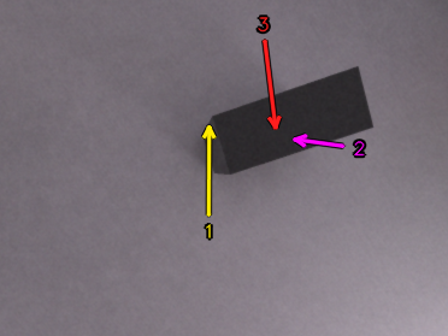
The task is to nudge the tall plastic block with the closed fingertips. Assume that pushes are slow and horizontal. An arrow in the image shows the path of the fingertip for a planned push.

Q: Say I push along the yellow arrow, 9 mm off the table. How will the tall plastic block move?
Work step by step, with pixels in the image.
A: The push goes from [208, 214] to [209, 127].
In the image, it goes mostly up.
The center of mass is at [270, 131]. Projected to the push's height, it's at [257, 137].
The push's line passes left of the center of mass.
Pushing up, left of the center of mass, turns it clockwise.
Answer: It slides, and turns clockwise by about 40° (seen from above).
